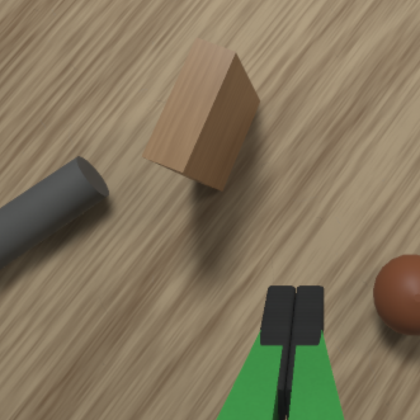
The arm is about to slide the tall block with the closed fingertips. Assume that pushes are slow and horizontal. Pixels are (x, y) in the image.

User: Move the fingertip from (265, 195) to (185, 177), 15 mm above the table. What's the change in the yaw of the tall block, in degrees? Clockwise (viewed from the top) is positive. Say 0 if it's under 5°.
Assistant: 35
